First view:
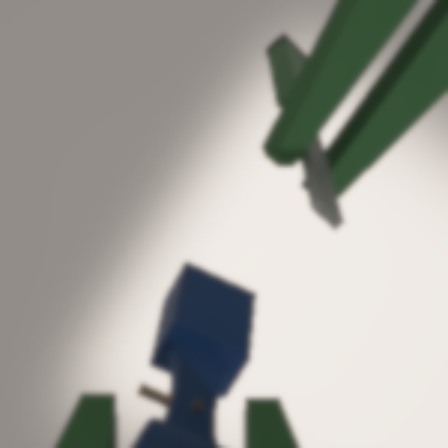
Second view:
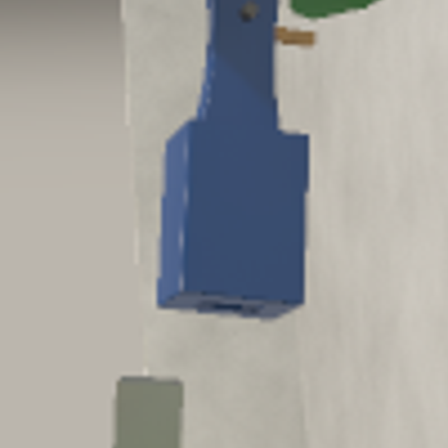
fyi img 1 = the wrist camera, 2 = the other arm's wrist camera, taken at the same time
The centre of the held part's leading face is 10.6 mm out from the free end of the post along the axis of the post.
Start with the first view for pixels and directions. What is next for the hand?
Swing the held part's tail end 5.4° to the right and 4.2° toward the viewer, pivoting on its leading end. Roll it 19.4° clockwise, as seen from its tail end. Move the held part 26.4 mm to the right and 10.5 mm toward the viewer. Then push it straight on.
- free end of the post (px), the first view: (327,216)
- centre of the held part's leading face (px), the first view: (209,297)
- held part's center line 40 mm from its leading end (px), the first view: (190,419)
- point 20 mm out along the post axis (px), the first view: (337,258)
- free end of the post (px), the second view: (150,377)
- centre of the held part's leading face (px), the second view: (228,307)
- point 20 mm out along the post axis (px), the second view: (158,202)
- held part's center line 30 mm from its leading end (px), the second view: (239,85)
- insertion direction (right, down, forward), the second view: [-0.05, 1.00, -0.05]
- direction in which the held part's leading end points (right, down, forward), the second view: [-0.06, 0.98, -0.17]
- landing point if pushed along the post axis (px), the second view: (225,388)
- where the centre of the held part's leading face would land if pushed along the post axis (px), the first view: (209,274)
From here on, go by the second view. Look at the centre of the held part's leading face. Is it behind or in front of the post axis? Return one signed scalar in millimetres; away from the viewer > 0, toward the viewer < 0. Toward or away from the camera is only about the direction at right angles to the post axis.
27.0
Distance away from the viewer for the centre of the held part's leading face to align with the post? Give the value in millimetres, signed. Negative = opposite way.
-27.0
